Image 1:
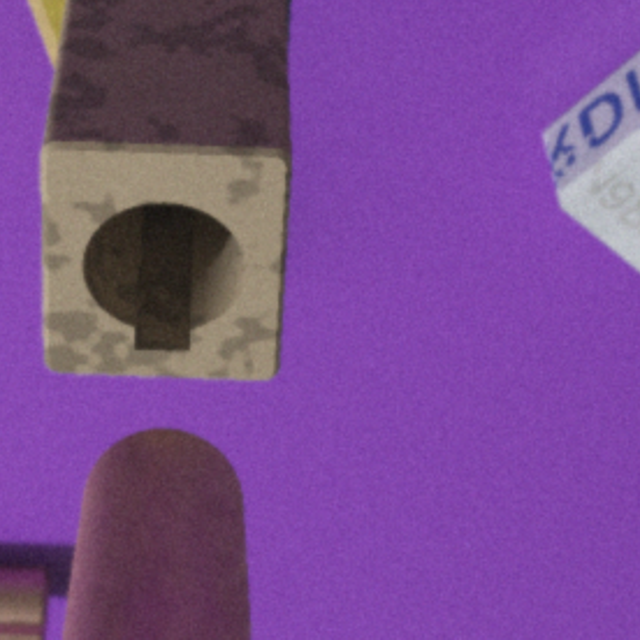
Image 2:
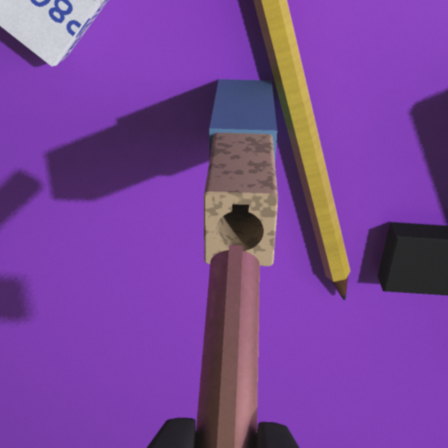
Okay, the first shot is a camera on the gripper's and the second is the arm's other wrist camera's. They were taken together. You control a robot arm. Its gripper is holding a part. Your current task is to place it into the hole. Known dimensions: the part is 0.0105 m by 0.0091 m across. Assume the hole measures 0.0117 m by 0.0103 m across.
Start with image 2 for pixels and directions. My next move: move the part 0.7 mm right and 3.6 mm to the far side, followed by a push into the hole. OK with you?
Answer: Not yet. Swing the part's back end 22° to the near side, pivoting on its tip. Then make that move, and push it straight in.
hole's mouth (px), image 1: (163, 268)
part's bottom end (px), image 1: (163, 503)
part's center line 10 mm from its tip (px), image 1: (159, 581)
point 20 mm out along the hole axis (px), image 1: (150, 498)
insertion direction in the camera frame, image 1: [0.03, -0.49, 0.87]
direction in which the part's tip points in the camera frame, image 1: [0.01, -0.13, 0.99]
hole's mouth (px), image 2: (239, 231)
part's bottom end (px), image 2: (235, 262)
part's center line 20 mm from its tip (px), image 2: (229, 368)
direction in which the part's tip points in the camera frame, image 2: [0.05, -0.77, 0.63]
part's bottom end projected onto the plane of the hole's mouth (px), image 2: (237, 216)
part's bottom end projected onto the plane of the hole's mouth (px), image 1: (172, 315)

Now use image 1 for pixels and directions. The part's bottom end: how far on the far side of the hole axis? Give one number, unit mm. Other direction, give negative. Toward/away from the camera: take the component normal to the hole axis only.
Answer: 3.6

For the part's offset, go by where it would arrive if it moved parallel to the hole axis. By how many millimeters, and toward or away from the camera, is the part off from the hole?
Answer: 3.6 mm away from the camera.
